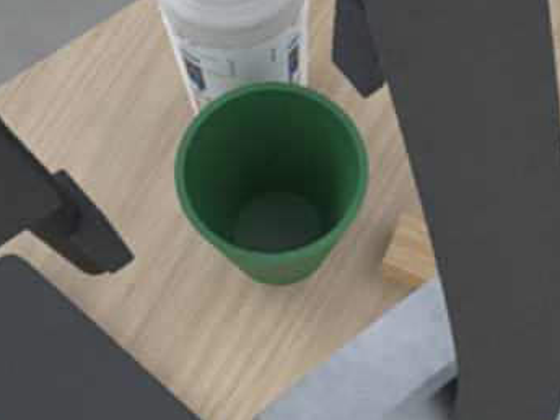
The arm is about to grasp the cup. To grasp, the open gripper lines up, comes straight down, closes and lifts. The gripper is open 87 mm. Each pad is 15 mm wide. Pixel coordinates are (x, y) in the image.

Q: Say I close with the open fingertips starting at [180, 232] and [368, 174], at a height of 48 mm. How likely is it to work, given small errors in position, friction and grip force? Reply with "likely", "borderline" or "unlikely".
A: likely
